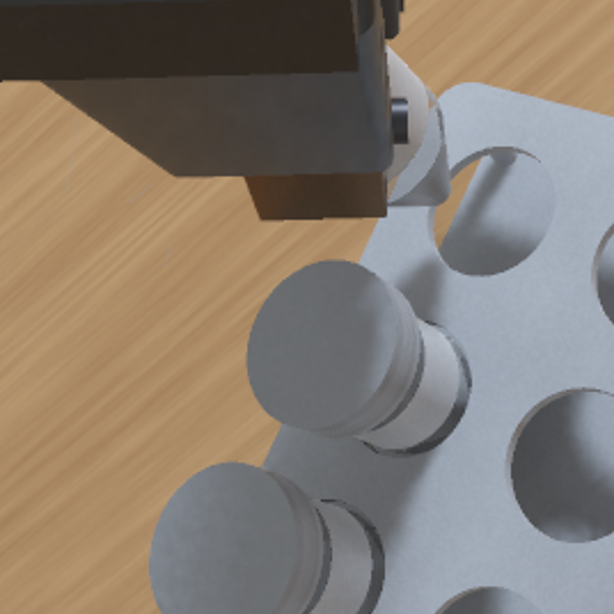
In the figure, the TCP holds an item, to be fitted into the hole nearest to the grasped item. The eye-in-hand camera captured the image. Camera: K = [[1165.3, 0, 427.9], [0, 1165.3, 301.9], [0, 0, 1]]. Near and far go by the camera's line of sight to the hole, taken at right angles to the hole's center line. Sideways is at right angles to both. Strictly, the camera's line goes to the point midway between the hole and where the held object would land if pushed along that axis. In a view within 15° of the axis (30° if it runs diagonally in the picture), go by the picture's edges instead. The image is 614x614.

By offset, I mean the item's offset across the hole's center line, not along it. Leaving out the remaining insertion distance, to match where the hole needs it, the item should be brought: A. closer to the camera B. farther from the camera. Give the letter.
A
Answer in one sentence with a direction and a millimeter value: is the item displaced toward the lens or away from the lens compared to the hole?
It is displaced 3.5 mm away from the lens.
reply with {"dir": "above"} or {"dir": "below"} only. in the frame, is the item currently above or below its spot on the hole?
{"dir": "below"}
